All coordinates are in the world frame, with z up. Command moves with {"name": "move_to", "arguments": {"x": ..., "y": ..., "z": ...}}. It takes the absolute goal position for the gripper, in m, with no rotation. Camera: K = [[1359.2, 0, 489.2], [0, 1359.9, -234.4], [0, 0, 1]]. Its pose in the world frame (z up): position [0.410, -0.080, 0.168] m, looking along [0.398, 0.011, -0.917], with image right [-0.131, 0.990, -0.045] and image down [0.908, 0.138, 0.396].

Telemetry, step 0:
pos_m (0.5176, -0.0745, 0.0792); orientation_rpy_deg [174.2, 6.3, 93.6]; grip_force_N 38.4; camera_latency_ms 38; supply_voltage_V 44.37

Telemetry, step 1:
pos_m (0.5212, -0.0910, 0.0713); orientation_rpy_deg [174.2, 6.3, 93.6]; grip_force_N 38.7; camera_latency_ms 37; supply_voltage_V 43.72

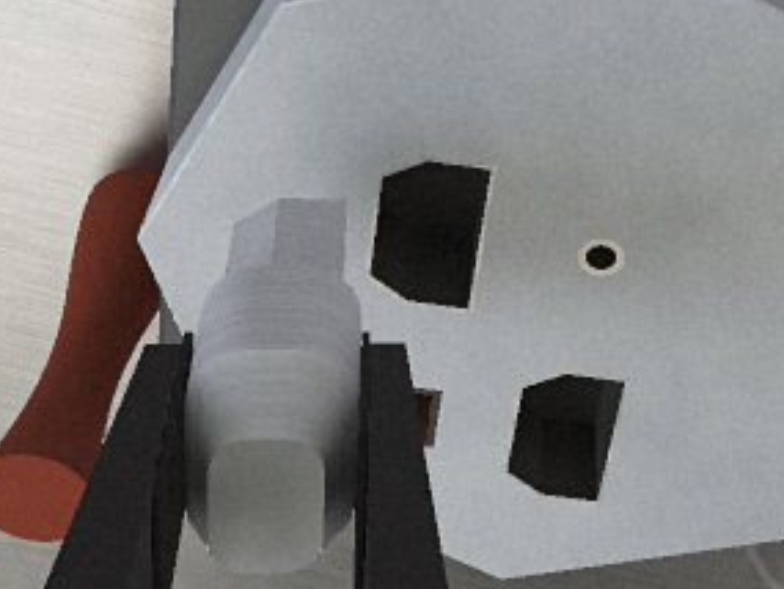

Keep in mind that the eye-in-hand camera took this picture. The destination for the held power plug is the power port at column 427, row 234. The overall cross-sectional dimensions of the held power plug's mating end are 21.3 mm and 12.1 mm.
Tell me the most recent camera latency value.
37 ms
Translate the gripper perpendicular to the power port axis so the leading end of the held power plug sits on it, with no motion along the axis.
{"name": "move_to", "arguments": {"x": 0.5241, "y": -0.0764, "z": 0.0713}}
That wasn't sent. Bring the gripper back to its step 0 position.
{"name": "move_to", "arguments": {"x": 0.5176, "y": -0.0745, "z": 0.0792}}
